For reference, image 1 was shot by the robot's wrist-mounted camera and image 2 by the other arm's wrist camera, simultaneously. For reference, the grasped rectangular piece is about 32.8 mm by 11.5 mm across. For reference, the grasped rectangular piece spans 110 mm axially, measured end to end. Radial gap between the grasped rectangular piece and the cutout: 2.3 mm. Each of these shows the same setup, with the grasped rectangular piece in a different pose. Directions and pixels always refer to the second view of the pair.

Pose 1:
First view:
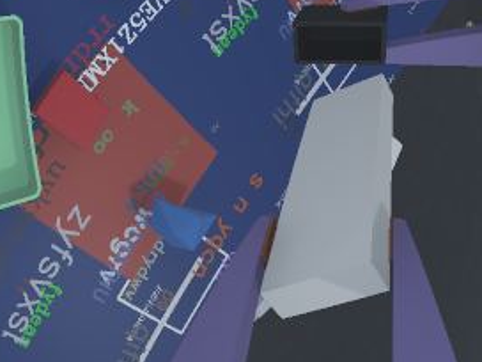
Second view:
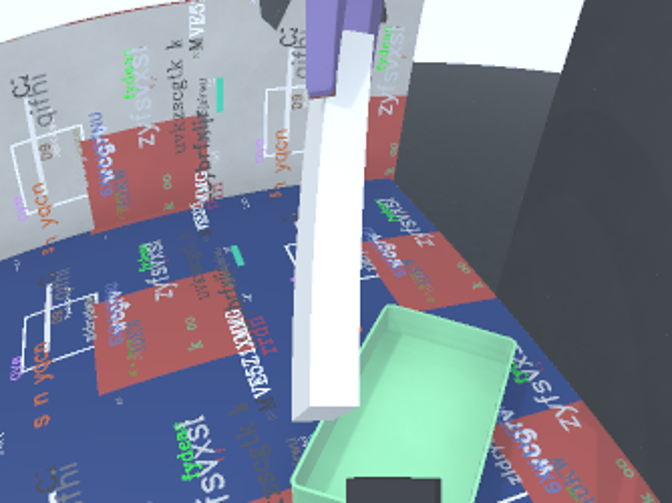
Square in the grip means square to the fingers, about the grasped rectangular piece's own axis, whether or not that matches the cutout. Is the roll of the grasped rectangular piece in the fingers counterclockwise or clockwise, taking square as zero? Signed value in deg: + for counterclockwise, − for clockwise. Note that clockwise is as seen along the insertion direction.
24.2
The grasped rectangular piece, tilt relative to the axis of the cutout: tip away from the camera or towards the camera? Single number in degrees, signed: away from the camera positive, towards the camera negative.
-0.6
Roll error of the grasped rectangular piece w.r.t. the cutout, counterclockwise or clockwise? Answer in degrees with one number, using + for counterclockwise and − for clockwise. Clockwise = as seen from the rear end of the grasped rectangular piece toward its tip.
24.2
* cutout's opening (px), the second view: (400, 477)
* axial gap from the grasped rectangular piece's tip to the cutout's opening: 15.8 mm

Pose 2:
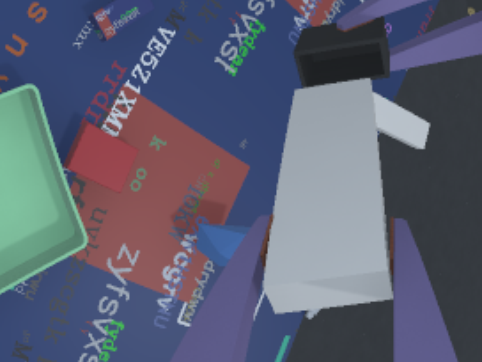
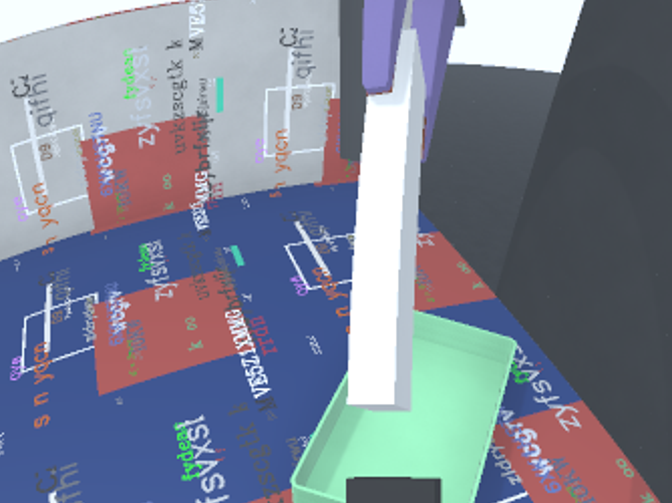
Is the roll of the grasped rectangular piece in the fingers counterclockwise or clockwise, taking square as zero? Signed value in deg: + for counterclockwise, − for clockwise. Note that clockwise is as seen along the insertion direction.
8.3
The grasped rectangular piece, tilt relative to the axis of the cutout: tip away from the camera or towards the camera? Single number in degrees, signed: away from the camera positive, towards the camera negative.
3.4
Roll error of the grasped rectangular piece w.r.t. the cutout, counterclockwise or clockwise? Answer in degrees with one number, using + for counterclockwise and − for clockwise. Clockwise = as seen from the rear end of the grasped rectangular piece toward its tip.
-1.7
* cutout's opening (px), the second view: (400, 477)
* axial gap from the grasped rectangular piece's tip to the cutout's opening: 18.5 mm

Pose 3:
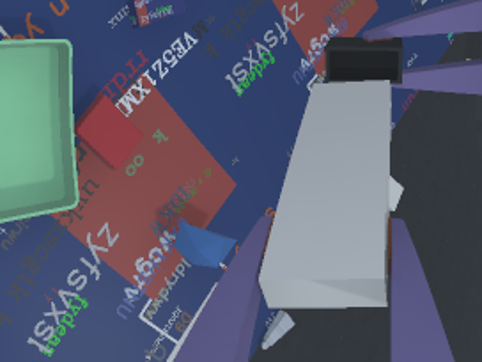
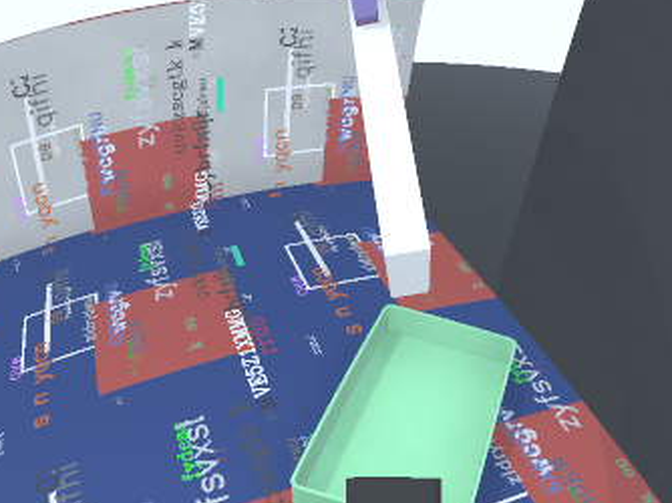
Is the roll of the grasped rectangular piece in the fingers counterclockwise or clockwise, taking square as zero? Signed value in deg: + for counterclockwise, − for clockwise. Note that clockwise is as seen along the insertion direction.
4.1
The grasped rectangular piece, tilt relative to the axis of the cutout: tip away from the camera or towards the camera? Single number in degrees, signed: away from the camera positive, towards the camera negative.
-2.3
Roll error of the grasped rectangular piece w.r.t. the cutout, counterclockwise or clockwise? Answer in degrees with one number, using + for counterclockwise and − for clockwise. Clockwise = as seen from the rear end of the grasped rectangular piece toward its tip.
4.1
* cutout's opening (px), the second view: (400, 477)
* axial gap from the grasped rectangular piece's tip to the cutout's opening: 55.8 mm

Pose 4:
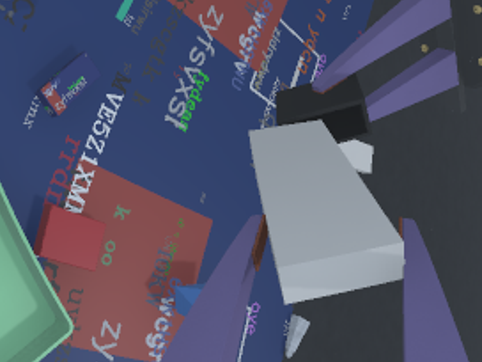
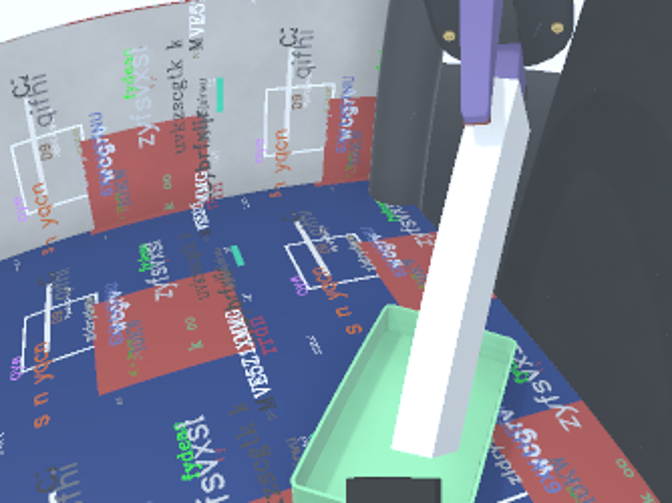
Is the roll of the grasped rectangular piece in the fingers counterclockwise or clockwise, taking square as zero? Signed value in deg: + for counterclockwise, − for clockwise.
3.6
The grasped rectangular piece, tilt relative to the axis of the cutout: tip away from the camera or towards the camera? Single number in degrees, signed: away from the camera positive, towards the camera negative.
9.1
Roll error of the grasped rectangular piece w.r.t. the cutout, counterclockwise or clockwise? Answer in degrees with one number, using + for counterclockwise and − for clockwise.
-10.8
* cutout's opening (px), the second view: (400, 477)
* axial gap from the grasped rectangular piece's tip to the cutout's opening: 8.1 mm

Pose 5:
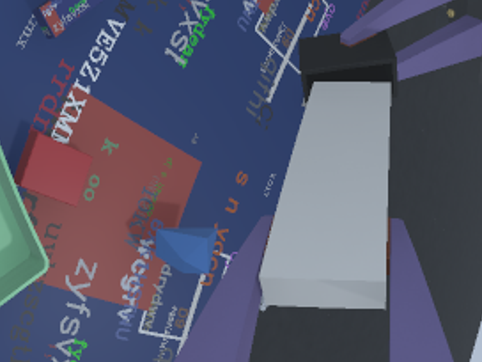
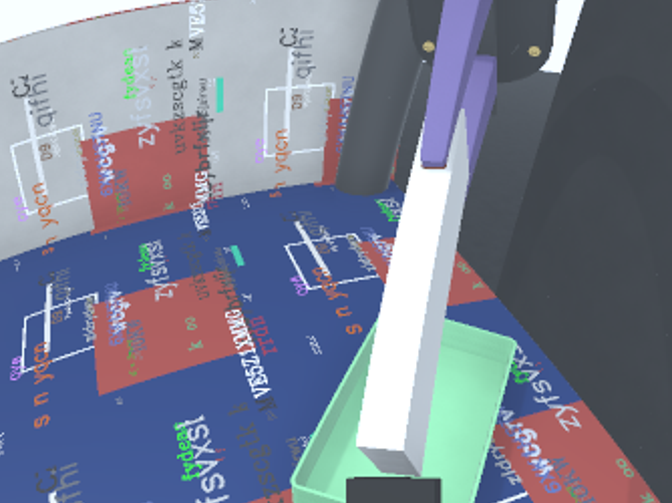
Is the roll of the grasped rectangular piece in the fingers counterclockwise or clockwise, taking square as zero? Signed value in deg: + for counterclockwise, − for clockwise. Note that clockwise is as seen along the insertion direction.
0.0
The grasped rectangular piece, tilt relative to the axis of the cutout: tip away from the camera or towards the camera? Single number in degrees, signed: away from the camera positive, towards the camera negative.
-9.9
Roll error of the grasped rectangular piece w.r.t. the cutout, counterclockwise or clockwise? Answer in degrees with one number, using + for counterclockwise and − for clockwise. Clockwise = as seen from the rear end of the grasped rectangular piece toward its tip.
-4.0
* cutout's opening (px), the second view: (400, 477)
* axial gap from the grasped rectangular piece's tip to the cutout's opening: 3.8 mm

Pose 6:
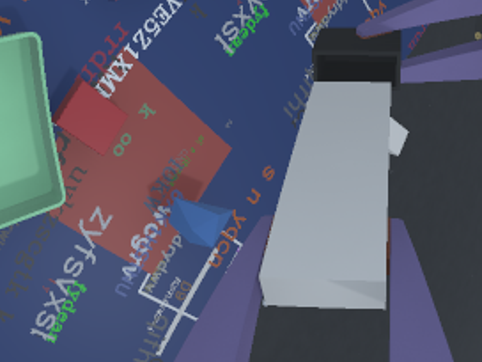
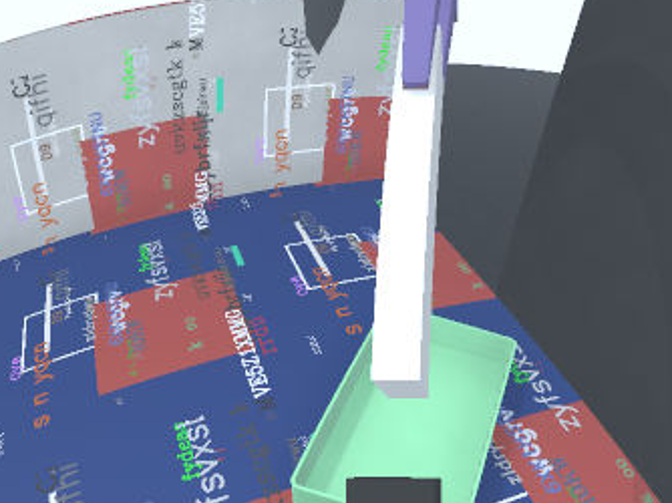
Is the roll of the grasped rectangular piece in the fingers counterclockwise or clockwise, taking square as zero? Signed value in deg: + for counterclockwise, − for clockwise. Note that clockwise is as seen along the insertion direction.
0.0
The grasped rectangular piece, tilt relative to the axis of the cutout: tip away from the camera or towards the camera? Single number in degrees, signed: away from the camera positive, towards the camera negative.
0.0
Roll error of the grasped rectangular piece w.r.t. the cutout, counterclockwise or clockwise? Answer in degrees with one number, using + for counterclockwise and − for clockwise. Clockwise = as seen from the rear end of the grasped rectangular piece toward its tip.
0.0
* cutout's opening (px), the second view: (400, 477)
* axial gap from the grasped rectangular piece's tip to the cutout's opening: 23.1 mm
